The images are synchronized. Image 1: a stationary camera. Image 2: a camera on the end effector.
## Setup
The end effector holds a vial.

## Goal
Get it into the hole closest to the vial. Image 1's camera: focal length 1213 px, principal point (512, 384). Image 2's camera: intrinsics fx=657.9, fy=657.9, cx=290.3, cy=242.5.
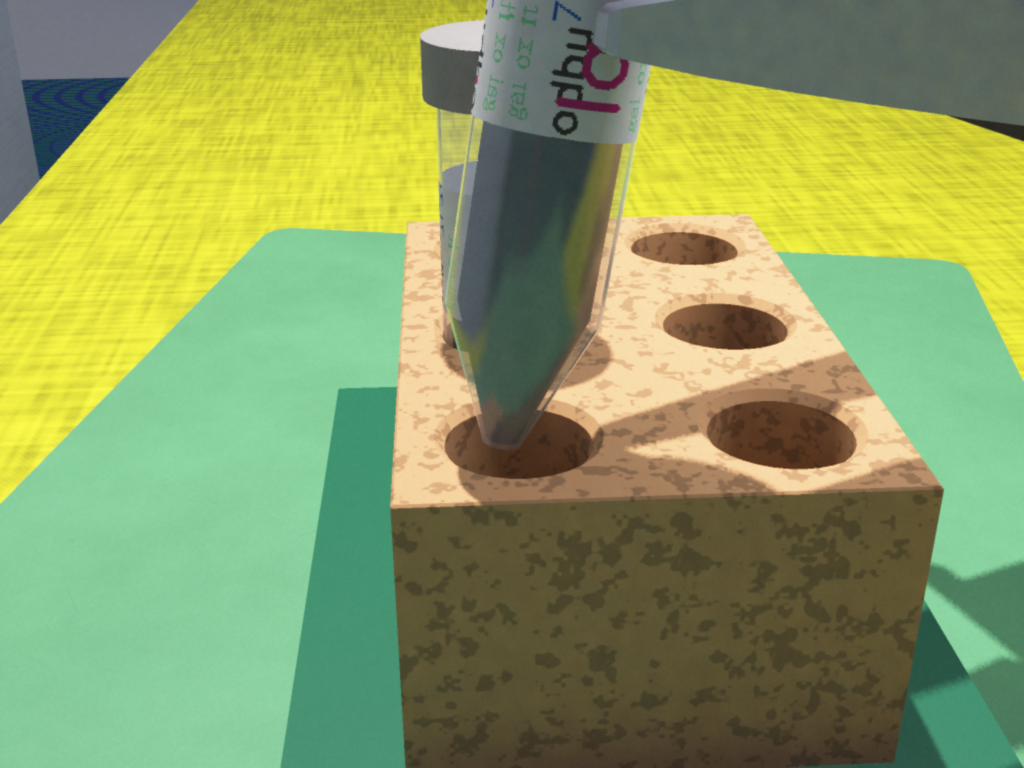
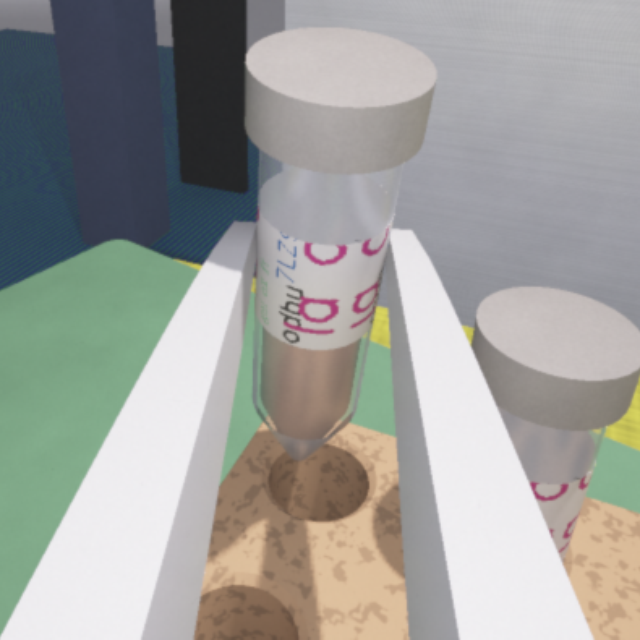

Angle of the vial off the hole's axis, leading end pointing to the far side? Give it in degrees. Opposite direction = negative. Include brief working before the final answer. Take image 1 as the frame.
If it were straight, the vial would be seen about 60° from end-on
It's seen about 67° from end-on
Its back end leans 67 - 60 = 7° to the far side, so its leading end points to the near side
=> -7

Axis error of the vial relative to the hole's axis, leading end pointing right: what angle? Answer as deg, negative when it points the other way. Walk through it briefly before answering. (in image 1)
Leading end at (501, 441)
50 mm back along its center line: (544, 182)
If it were straight, that would be at (499, 187)
The difference has a component of 45.8 px right
At about 5.77 px/mm, that's 45.8 / 5.77 = 7.9 mm
Its back end leans asin(7.9 / 50) = 9° that way, so its leading end points left
=> -9

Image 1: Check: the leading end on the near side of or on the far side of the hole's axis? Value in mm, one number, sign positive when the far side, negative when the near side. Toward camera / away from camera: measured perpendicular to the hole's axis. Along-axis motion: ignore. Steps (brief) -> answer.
Image 1: leading end at (501, 441), hole at (518, 434)
Image 2: leading end at (299, 450), hole at (319, 474)
Let g be the gap along the axis, d the offset away from image 1's camera, and s the offset to the right in image 1
s ≈ -3.3 mm
In image 1 it looks -1.3 mm out along the axis: 0.87 g + 0.49 d = -1.3
In image 2 it looks -6.3 mm across the axis (right is positive): 0.93 d - 0.37 s = -6.3
Solving: g = 3.1 mm, d = -8.1 mm
=> -8.1
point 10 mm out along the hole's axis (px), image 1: (518, 389)
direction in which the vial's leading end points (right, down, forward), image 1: [-0.15, 0.93, 0.34]
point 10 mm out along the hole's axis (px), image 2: (320, 449)
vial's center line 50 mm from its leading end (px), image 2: (311, 333)
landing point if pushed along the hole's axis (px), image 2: (298, 457)
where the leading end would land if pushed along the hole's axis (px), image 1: (501, 455)
